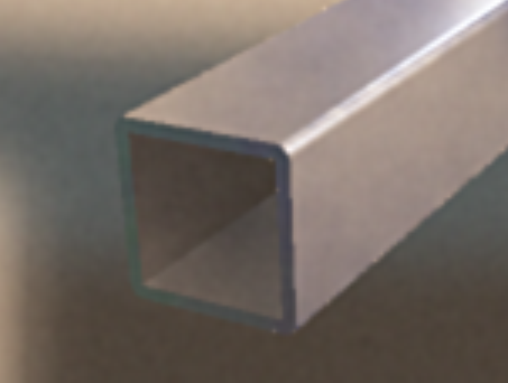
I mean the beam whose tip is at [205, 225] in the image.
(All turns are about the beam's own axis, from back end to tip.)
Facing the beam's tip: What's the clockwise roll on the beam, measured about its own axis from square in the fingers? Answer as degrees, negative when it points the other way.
12
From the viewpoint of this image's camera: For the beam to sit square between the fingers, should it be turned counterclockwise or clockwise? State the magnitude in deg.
12° counterclockwise
